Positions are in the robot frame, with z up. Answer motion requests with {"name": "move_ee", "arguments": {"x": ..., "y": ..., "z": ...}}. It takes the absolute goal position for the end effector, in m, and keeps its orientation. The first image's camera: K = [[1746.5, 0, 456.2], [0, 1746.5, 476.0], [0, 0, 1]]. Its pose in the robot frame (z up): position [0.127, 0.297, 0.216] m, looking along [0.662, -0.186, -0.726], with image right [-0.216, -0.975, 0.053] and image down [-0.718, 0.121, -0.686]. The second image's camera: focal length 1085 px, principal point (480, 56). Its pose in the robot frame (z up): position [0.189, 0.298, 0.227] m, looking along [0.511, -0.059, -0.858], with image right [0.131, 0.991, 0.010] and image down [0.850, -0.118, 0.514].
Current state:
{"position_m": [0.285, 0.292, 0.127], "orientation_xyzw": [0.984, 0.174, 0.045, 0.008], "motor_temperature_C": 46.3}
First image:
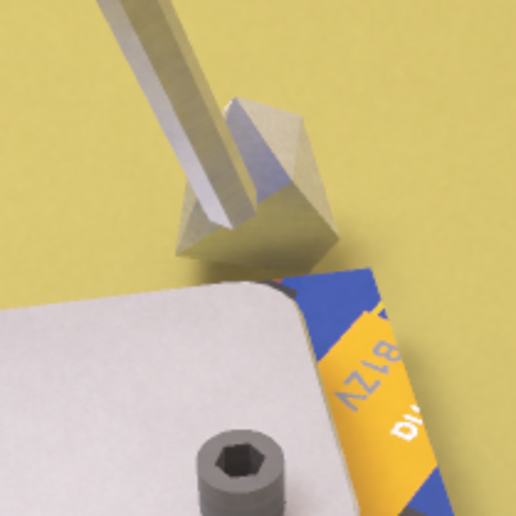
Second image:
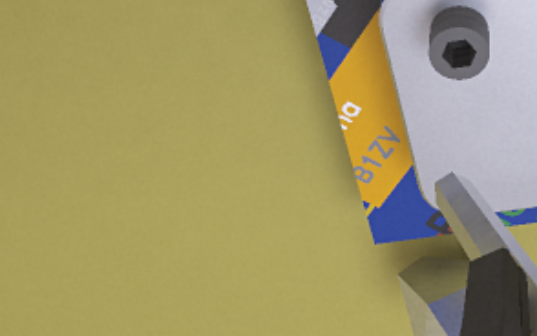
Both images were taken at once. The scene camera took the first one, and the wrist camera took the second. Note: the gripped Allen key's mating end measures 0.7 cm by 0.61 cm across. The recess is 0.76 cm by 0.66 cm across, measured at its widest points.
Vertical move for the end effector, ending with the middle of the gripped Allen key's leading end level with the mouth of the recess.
{"name": "move_ee", "arguments": {"x": 0.285, "y": 0.292, "z": 0.080}}

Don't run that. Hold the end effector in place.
{"name": "move_ee", "arguments": {"x": 0.285, "y": 0.292, "z": 0.127}}
